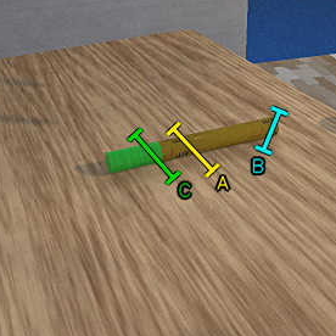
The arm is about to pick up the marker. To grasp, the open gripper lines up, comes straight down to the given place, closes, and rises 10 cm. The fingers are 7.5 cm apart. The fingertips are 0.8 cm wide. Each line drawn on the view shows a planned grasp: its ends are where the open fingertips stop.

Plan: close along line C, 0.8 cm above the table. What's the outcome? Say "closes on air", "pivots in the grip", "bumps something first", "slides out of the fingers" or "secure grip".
secure grip
